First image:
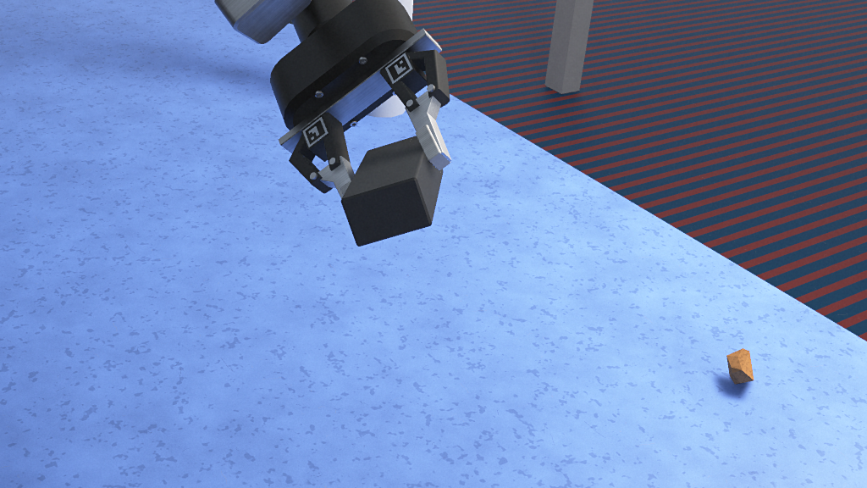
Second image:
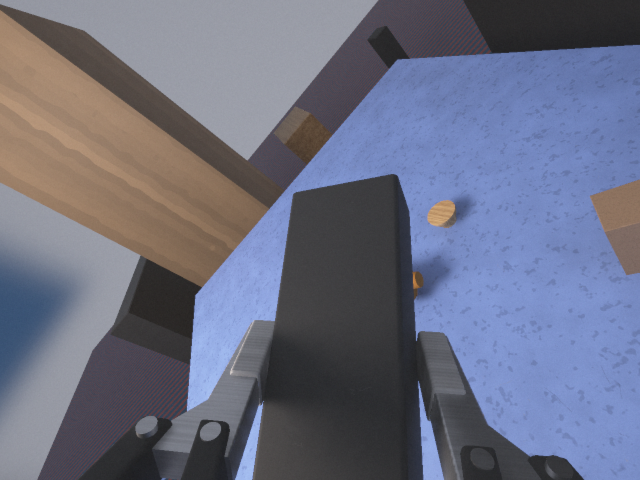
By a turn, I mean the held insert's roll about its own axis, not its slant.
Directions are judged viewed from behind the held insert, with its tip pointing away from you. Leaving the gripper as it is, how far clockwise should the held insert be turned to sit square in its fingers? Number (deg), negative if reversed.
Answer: 19
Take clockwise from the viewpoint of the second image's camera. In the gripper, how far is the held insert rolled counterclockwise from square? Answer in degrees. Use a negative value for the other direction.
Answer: 19
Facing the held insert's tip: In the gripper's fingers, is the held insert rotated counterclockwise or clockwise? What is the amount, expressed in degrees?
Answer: 19° clockwise
